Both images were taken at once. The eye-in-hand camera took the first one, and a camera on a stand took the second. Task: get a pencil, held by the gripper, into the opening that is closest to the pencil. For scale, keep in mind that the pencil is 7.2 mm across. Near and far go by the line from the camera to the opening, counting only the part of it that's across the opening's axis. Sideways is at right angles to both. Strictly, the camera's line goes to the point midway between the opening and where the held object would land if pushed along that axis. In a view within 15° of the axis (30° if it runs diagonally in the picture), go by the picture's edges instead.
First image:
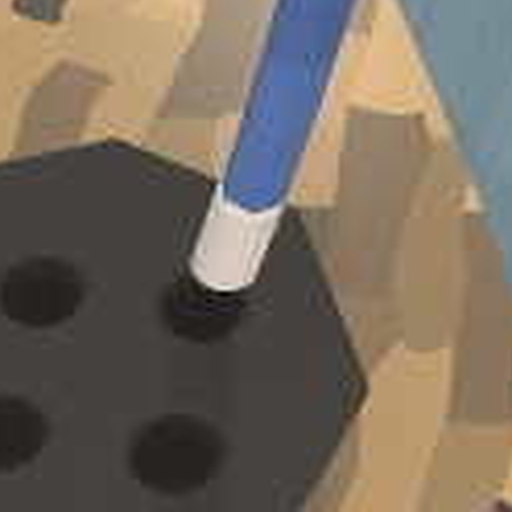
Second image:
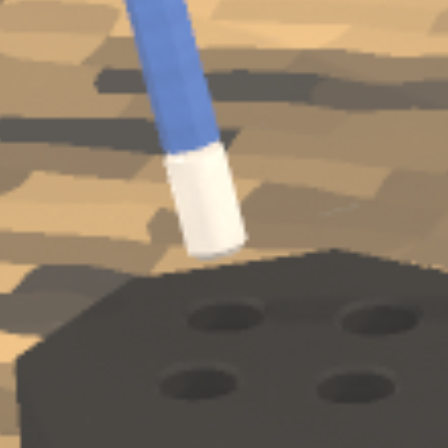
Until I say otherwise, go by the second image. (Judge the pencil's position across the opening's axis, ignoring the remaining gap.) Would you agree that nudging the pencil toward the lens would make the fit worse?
No
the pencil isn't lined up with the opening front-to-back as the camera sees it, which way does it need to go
forward, toward the camera
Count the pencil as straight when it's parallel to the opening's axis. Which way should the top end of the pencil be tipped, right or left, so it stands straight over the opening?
It should be tipped right.
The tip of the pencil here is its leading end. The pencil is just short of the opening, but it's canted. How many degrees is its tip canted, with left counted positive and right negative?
-10.3°
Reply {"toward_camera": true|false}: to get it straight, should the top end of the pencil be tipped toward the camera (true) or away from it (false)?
{"toward_camera": true}
